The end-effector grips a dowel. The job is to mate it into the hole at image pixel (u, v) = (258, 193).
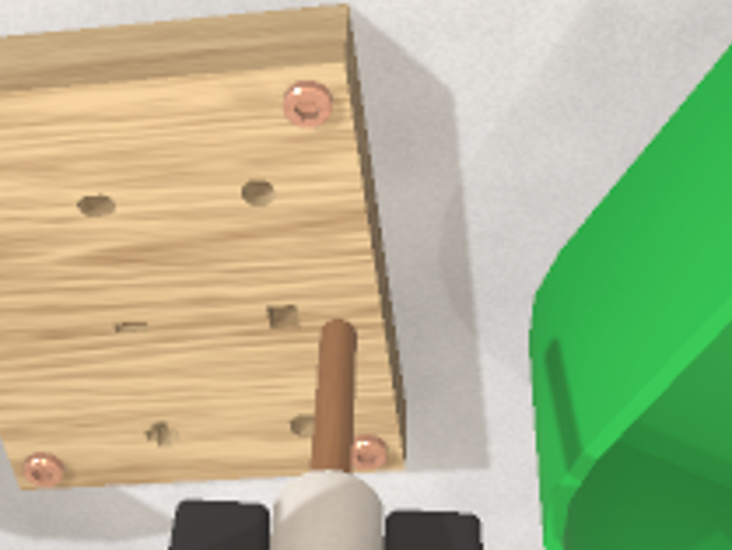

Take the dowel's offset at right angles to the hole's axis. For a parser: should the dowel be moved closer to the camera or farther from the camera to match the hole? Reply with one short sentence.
It should be moved farther from the camera.
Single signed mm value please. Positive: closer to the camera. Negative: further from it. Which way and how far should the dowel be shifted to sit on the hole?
-3.6
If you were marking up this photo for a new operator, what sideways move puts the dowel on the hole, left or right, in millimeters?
Left, 12.1 mm
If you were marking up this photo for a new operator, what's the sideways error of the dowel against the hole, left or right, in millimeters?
Right, 12.1 mm
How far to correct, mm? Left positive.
12.1 mm
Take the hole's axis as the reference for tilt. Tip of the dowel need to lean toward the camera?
Yes
